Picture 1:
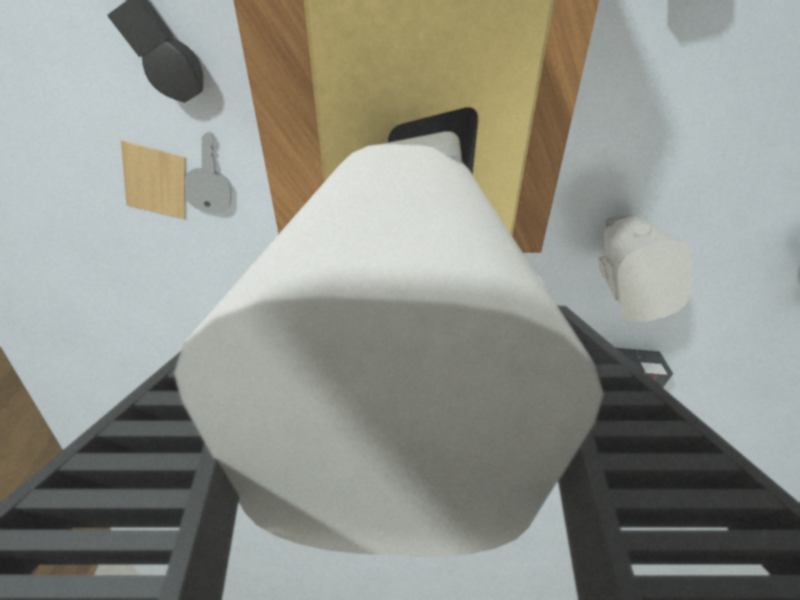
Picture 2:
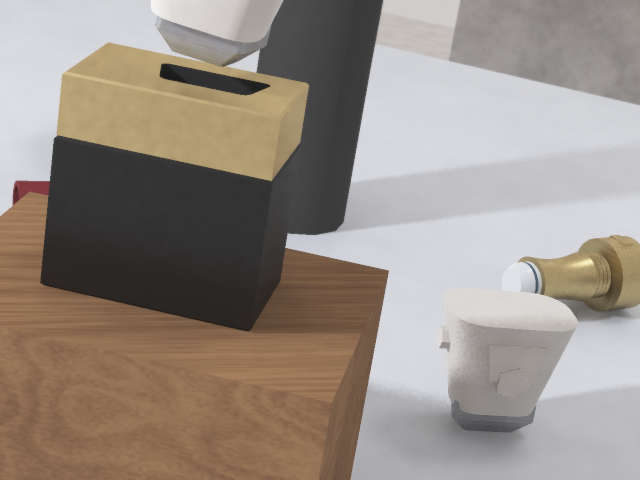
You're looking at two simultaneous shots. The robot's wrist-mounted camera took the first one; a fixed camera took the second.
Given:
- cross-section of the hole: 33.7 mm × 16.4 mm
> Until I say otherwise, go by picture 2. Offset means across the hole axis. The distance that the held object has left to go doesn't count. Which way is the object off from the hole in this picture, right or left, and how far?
Left, 3.5 mm

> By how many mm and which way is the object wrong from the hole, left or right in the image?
3.5 mm left

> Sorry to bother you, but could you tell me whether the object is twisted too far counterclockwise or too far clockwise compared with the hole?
Clockwise

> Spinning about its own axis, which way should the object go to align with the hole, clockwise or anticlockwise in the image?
It should go anticlockwise.

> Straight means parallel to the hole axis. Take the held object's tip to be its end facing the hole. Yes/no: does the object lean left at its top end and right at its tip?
no

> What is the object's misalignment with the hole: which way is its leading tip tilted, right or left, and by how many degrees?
Left, 5 degrees

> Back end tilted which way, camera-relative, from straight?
Toward the camera.

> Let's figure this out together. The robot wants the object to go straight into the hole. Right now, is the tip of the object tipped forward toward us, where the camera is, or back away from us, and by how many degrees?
Back away from us, 4 degrees.

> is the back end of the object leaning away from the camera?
no

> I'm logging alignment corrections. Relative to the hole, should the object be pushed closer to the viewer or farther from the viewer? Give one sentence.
It should be pushed farther from the viewer.
